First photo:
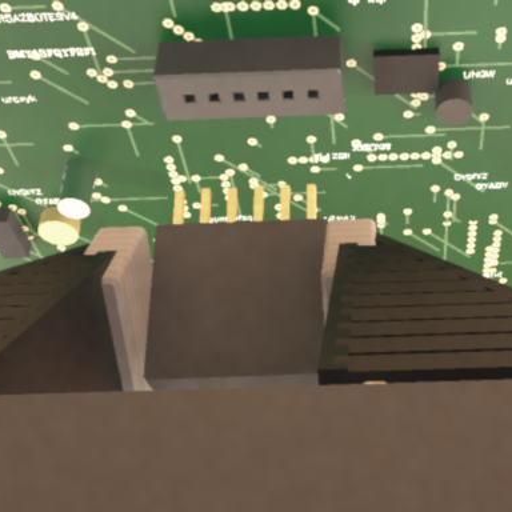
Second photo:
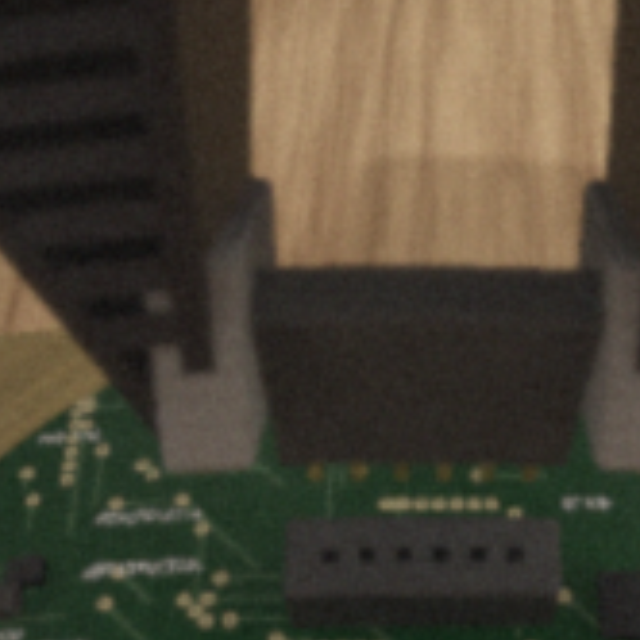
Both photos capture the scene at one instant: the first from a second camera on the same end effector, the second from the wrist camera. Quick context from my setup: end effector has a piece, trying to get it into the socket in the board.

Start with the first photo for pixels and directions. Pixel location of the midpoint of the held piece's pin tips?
x=246, y=189

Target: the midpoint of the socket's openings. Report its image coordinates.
x=250, y=97

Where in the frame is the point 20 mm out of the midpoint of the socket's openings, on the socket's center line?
x=242, y=207

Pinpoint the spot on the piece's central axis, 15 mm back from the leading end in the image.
x=242, y=290

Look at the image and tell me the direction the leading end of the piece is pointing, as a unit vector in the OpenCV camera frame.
[-0.03, -0.91, 0.42]

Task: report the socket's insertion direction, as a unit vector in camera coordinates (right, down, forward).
[-0.02, -0.84, 0.53]

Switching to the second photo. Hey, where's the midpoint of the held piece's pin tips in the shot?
x=422, y=473

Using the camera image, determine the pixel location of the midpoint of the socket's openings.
x=422, y=553

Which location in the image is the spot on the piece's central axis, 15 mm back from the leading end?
x=424, y=385

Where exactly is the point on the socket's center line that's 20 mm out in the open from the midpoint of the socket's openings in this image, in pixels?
x=422, y=434

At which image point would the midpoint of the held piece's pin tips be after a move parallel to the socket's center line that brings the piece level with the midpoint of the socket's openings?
x=422, y=564

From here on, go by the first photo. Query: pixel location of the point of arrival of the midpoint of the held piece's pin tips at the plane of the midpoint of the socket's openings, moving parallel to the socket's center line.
x=252, y=103

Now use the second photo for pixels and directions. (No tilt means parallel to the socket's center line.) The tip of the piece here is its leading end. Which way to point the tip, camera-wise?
Toward the camera.

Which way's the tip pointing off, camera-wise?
Away from the camera.

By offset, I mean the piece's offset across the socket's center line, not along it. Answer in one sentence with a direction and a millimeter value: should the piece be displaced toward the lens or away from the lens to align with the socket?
It should be displaced 1.2 mm away from the lens.

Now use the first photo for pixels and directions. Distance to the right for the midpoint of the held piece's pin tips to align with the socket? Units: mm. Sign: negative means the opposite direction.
-0.3

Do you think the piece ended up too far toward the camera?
No

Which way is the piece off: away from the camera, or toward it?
away
